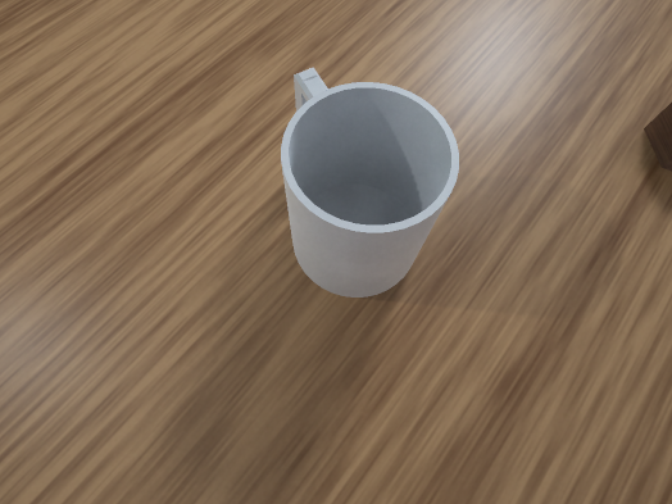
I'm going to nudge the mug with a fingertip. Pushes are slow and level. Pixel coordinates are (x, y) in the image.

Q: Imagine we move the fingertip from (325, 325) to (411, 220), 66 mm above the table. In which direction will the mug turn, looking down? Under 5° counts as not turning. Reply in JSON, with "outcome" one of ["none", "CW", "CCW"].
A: {"outcome": "CCW"}
